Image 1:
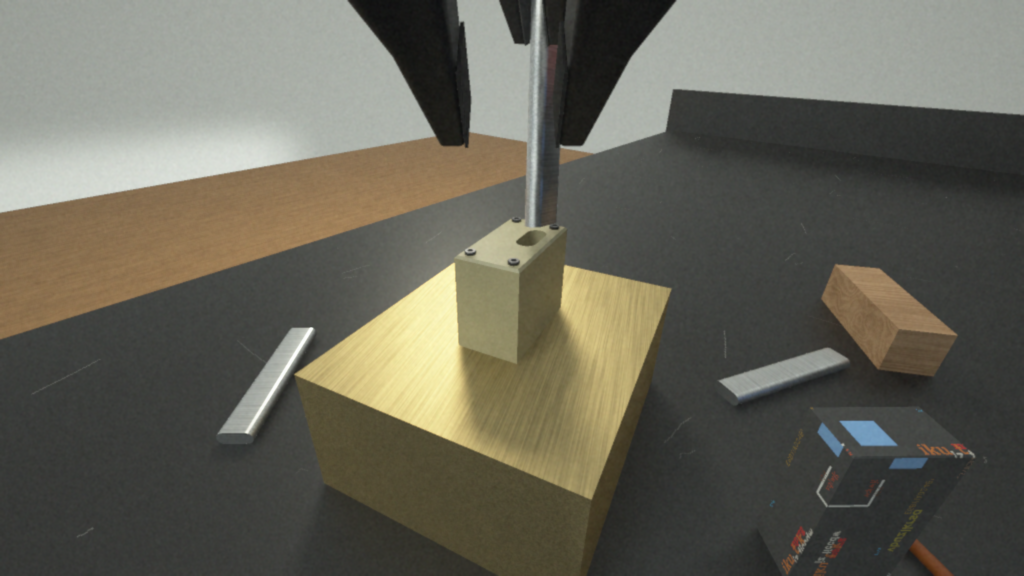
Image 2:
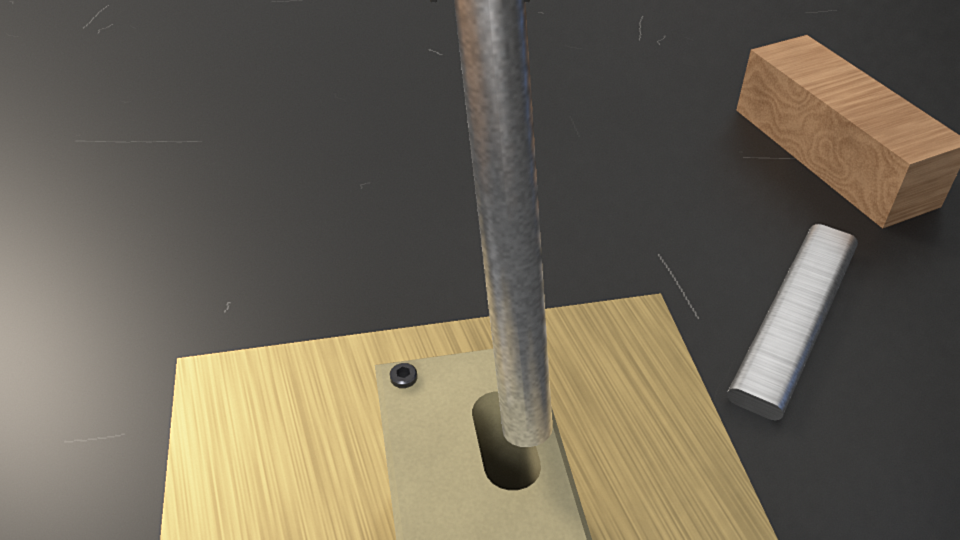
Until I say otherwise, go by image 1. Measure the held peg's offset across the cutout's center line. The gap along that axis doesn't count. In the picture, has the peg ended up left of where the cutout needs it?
No
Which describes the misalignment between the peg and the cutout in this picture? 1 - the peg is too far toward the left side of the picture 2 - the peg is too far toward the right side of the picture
2
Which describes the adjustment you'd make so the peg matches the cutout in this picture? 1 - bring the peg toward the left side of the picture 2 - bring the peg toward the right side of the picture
1
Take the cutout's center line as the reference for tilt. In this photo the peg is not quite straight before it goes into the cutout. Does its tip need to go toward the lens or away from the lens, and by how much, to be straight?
Away from the lens, 9°
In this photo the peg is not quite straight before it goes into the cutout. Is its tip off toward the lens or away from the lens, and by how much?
Toward the lens, 9°
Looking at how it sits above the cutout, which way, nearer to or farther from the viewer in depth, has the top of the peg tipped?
Away from the viewer
